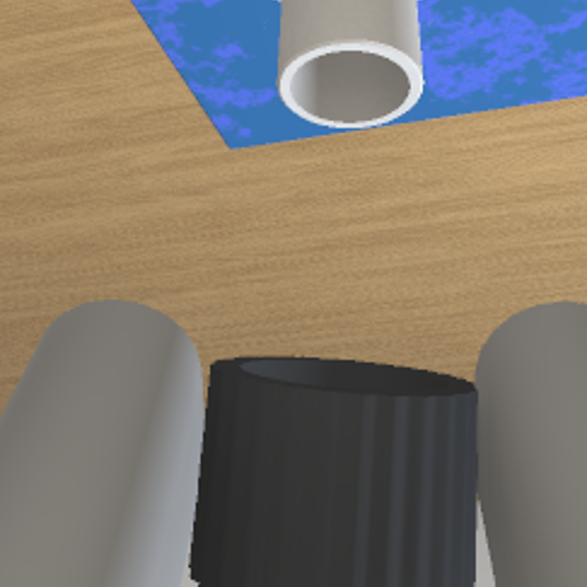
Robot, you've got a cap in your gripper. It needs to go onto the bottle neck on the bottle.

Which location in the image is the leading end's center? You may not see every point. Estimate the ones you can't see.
(344, 373)
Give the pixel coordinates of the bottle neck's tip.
(350, 88)
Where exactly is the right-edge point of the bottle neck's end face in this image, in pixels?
(423, 88)
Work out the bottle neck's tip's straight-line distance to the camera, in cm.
8.9 cm
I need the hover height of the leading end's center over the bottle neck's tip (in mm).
28.7
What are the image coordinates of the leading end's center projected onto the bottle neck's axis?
(353, 373)
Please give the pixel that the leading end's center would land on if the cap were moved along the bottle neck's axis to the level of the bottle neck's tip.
(342, 88)
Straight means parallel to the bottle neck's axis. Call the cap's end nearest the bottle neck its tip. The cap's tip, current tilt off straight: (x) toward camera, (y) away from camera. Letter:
x
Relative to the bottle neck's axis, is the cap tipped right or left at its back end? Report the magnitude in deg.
4.5° left
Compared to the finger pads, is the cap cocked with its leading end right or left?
right
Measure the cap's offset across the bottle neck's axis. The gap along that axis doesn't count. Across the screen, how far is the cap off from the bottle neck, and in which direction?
0.7 mm to the left
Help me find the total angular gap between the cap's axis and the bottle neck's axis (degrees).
25.8
